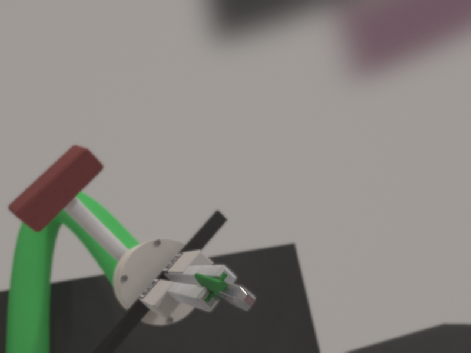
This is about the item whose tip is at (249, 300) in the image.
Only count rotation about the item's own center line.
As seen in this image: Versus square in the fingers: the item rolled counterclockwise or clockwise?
Counterclockwise
